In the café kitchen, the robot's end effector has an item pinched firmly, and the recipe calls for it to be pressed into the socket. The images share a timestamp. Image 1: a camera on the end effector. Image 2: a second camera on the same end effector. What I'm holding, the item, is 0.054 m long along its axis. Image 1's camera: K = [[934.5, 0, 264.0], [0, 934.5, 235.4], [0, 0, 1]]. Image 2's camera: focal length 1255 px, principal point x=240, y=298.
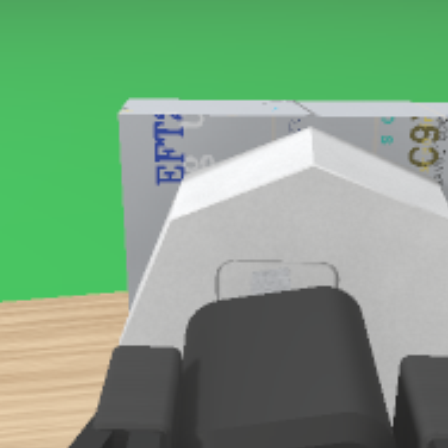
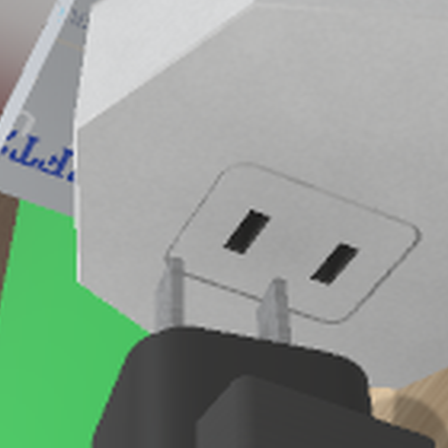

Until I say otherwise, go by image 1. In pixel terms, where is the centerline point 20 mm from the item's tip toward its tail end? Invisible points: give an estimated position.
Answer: x=280, y=369
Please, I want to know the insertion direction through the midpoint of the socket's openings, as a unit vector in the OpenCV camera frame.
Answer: [0.03, -0.37, 0.93]
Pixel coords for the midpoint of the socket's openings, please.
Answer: x=276, y=330
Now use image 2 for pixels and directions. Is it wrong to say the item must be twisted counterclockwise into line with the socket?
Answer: Yes
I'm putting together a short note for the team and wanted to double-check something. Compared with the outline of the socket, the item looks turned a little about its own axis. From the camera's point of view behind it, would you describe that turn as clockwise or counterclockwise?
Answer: Counterclockwise
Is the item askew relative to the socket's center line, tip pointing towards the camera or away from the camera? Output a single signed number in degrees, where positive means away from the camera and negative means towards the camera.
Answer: 1.9
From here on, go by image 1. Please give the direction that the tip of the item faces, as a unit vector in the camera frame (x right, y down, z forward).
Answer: [-0.03, -0.41, 0.91]
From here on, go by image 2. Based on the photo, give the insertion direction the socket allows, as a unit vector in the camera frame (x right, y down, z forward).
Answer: [0.01, -0.76, 0.65]
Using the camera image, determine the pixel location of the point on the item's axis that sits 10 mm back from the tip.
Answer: x=223, y=346
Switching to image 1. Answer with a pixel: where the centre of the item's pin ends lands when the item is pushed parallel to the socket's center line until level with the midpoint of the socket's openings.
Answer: x=276, y=281
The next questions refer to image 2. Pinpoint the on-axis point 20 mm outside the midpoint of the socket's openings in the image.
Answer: x=294, y=373
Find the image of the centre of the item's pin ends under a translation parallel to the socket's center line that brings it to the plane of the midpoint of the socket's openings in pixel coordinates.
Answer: x=222, y=224
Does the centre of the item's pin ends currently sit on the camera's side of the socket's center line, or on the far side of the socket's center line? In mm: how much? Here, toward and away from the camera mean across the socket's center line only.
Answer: 4.3 mm to the camera's side
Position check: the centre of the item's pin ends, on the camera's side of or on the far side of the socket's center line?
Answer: camera's side
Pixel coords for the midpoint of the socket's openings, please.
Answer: x=291, y=248
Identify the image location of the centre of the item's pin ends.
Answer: x=220, y=283
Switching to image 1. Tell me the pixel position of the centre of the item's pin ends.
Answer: x=275, y=306
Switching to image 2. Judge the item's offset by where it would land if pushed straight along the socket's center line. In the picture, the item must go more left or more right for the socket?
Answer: More right
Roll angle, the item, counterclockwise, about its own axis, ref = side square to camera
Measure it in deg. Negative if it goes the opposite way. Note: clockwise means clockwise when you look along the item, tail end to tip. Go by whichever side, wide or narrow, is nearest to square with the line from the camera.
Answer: -20.2
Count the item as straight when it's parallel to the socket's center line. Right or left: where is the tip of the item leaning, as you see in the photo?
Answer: left
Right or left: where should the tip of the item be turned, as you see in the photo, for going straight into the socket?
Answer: right
